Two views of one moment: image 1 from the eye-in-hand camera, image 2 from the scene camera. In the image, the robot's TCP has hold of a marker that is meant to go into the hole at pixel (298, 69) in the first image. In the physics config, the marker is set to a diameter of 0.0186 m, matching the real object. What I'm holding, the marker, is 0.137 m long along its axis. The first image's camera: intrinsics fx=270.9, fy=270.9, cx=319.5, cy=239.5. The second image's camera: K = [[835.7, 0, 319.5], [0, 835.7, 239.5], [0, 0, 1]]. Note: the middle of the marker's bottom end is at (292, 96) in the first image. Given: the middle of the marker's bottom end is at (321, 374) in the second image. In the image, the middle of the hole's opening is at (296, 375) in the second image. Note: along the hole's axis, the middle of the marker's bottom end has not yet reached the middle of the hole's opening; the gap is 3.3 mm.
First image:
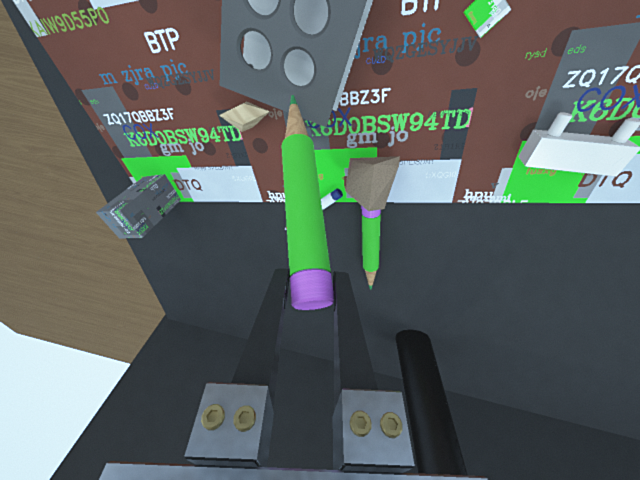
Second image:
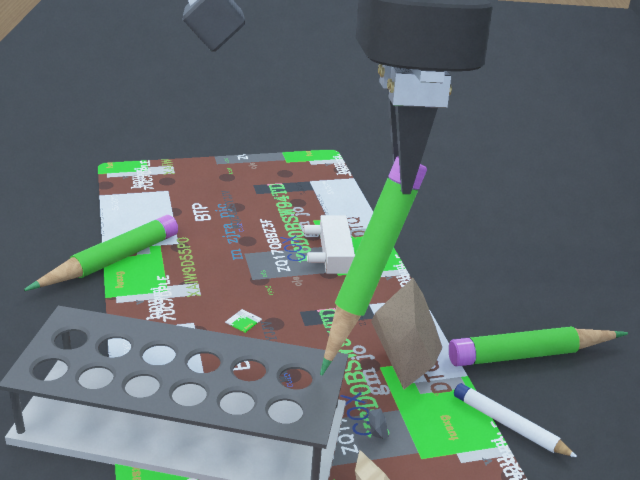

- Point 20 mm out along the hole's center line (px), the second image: (297, 350)

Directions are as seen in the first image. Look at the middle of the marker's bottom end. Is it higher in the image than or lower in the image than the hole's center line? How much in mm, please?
14.6 mm lower

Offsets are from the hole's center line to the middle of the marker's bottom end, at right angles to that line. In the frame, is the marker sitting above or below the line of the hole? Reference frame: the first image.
Below

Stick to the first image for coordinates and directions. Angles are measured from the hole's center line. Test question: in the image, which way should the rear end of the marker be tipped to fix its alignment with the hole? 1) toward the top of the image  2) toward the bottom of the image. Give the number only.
1

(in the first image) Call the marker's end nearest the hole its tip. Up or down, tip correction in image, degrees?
Down 21°
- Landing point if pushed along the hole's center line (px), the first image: (294, 94)
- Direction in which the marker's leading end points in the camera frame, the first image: [-0.11, -0.89, 0.44]

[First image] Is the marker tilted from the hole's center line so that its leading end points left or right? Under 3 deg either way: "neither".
Left
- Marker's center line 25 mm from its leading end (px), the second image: (337, 337)
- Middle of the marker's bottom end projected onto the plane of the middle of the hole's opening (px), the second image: (320, 379)
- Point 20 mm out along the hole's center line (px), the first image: (289, 76)

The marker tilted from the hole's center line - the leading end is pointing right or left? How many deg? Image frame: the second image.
18 deg left

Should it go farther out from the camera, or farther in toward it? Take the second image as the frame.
Farther out from the camera, 1.3 mm.
